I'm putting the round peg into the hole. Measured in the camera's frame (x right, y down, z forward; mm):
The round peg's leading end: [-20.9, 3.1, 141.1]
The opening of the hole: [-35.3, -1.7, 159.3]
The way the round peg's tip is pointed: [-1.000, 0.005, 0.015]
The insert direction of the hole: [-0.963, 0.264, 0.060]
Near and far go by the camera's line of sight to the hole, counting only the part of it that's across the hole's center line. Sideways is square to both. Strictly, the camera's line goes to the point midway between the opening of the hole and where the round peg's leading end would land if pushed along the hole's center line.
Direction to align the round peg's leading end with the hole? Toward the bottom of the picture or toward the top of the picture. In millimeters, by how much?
Up, 8 mm
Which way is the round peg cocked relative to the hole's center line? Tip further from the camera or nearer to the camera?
Nearer
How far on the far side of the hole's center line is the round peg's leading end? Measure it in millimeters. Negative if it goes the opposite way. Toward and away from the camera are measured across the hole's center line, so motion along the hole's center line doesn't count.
-18
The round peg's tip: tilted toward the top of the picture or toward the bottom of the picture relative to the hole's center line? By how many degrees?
Up, 15 degrees
